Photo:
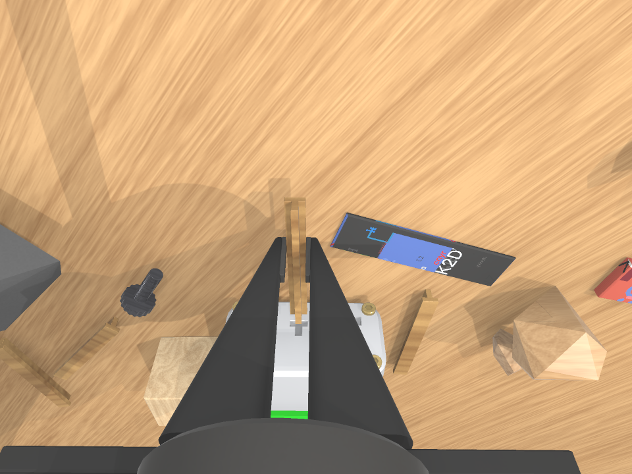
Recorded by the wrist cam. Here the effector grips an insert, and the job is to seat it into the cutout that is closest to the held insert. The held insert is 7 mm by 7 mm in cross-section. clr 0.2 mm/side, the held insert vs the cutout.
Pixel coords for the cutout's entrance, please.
[298, 327]

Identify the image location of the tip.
[298, 317]

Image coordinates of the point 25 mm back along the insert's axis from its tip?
[297, 276]

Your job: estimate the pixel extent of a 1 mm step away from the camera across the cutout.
1.9

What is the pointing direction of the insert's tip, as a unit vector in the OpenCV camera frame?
[0.00, 0.73, 0.68]

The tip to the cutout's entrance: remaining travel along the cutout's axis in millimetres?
7.6 mm

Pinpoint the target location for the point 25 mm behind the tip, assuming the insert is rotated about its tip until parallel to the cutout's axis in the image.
[298, 276]

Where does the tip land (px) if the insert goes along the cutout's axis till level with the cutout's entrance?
[298, 328]

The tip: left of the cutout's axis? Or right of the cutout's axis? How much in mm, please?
0.1 mm right
